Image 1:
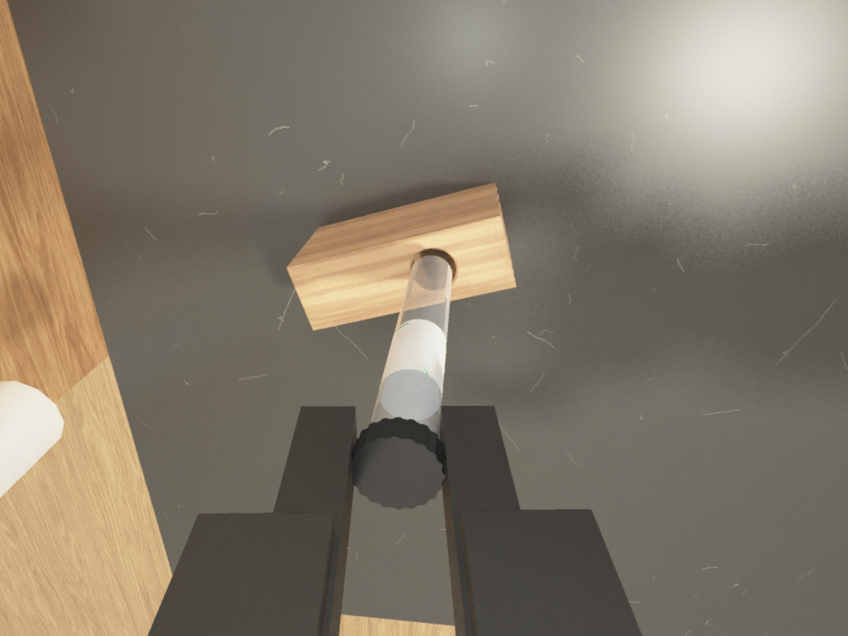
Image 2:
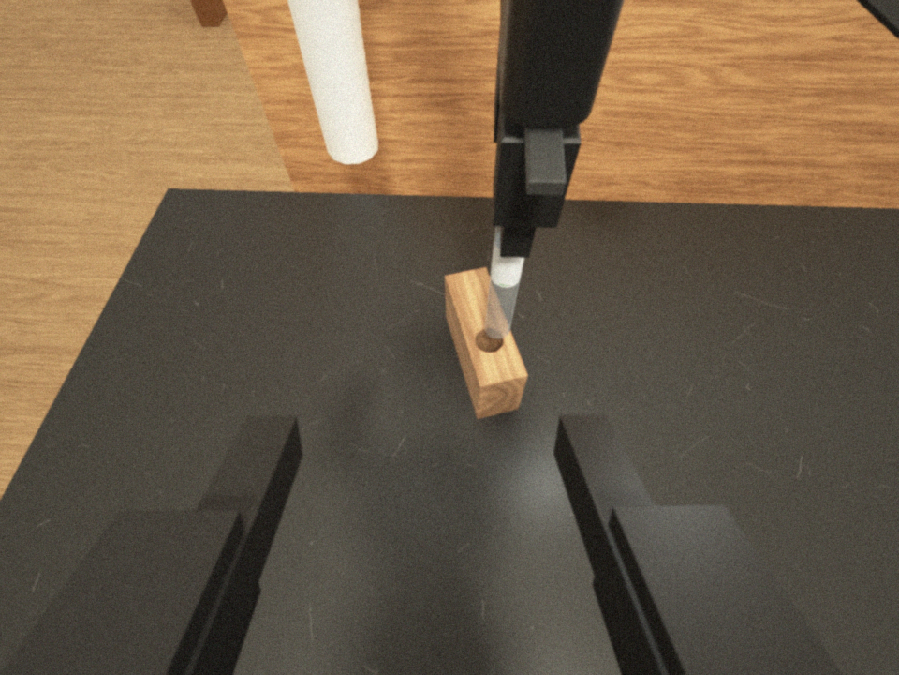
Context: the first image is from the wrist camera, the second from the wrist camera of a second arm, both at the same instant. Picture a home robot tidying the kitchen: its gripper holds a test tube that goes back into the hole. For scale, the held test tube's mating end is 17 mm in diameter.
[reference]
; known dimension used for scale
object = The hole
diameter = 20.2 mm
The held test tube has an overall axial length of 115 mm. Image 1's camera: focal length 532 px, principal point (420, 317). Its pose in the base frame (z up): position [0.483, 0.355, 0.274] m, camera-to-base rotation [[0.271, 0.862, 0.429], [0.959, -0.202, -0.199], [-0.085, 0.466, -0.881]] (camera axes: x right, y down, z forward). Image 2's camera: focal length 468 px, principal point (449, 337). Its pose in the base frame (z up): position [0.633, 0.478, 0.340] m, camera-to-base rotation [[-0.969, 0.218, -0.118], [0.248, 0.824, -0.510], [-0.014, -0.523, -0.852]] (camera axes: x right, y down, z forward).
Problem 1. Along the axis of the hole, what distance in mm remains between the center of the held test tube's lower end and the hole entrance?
14 mm
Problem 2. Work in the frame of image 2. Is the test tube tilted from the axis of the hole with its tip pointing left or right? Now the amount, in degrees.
1° left
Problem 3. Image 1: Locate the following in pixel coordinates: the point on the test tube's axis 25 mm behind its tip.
(427, 299)
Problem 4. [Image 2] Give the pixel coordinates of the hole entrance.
(489, 339)
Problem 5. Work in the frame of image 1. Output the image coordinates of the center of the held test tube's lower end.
(431, 273)
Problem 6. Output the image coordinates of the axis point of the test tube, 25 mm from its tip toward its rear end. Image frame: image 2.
(500, 307)
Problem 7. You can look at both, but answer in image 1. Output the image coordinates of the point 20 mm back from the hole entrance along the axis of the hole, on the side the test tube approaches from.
(430, 289)
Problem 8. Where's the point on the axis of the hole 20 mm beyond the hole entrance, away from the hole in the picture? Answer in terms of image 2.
(491, 323)
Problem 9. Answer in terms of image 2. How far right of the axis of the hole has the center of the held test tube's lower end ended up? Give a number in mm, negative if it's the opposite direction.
+4
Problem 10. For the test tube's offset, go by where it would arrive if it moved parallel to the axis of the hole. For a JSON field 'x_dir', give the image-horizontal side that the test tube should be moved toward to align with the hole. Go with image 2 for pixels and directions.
left
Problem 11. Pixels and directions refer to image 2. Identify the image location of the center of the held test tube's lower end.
(497, 328)
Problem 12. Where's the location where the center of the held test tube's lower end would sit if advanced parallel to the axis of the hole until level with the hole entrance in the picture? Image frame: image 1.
(433, 261)
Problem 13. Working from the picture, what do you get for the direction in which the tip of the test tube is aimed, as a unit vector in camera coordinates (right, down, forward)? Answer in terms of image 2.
[0.00, 0.52, 0.85]
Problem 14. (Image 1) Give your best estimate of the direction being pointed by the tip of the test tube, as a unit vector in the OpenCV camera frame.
[0.09, -0.46, 0.89]
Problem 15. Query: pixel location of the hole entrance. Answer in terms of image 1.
(433, 270)
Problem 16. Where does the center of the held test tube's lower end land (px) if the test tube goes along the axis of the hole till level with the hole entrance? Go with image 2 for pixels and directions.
(495, 339)
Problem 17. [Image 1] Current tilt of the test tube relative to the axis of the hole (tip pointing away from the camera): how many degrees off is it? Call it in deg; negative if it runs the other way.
+1
